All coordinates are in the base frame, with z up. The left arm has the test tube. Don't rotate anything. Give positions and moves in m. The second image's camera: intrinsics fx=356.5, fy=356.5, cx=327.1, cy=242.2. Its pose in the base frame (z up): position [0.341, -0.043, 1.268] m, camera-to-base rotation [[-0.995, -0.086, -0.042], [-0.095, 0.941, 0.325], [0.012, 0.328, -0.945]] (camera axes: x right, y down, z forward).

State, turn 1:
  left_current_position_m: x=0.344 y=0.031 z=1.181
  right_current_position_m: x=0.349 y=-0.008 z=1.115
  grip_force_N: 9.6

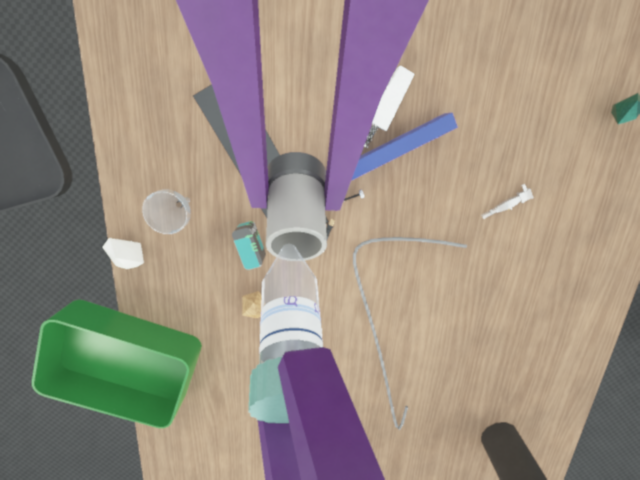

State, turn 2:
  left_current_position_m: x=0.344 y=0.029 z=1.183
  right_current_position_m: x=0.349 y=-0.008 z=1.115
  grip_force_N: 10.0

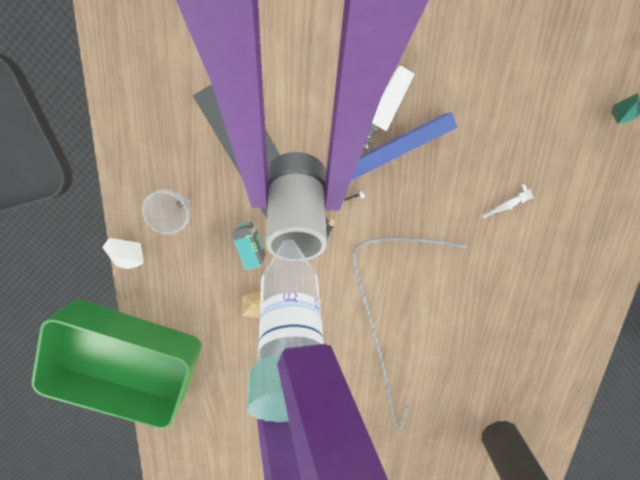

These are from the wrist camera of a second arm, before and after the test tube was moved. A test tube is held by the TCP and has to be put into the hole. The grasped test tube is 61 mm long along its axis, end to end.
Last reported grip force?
10.0 N

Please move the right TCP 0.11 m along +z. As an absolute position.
x=0.349 y=-0.008 z=1.225
